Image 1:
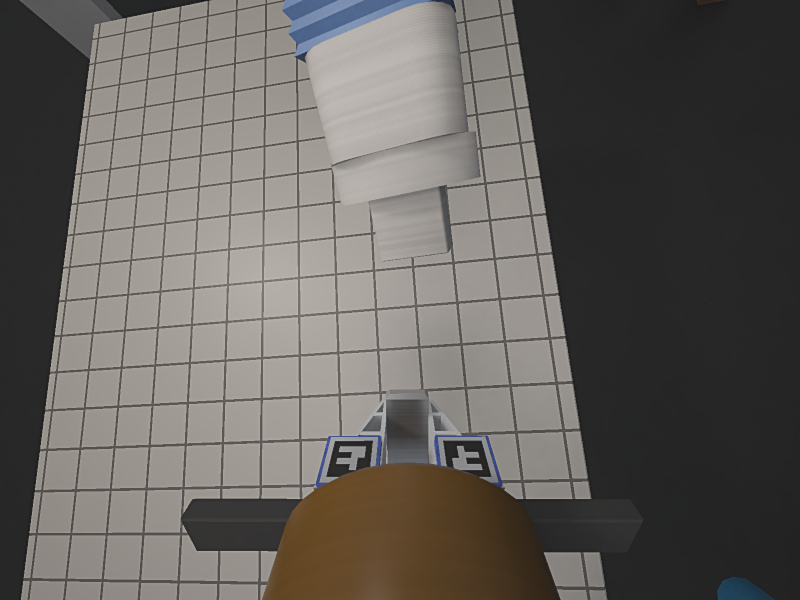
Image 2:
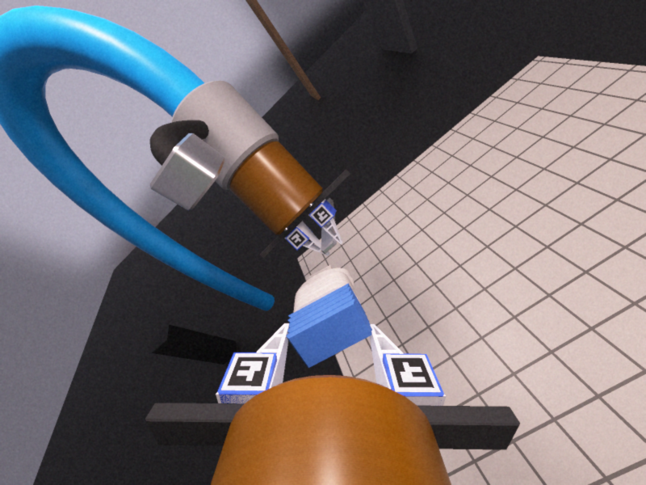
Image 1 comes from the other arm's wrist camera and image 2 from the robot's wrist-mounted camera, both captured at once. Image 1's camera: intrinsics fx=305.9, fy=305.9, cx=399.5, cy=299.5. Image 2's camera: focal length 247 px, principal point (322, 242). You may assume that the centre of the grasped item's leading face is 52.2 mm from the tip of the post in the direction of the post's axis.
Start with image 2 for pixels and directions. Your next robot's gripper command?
Swing the grasped item's rear end 4° to the left and 11° away from the viewer, pivoting on its leading end. Turn it 16° anticlockwise, as seen from its rear end. Shift the grasped item 6.2 mm to the right and 1.1 mm away from the viewer. Then slide it straight on.
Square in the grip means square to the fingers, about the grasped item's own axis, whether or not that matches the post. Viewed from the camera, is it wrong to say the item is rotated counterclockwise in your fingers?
No
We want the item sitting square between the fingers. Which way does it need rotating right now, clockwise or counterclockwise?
It needs rotating clockwise, by 29°.
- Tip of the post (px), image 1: (407, 391)
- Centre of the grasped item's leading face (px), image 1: (417, 253)
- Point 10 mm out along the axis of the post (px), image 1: (407, 367)
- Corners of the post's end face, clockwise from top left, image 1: (390, 389), (424, 389), (424, 393), (389, 393)
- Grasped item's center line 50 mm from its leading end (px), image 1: (383, 64)
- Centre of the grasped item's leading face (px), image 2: (321, 277)
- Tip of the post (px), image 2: (328, 247)
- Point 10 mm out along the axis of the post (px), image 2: (329, 252)
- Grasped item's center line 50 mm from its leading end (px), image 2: (326, 310)
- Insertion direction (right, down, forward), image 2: [0.01, -0.43, 0.91]
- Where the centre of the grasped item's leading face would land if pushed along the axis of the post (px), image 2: (322, 246)
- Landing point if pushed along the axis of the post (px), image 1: (417, 399)
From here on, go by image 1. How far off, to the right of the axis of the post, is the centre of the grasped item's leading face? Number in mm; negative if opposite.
3.8
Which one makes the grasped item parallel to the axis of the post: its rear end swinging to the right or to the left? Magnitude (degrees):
Right, 10°
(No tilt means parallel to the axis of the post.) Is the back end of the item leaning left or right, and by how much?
Left, 10°
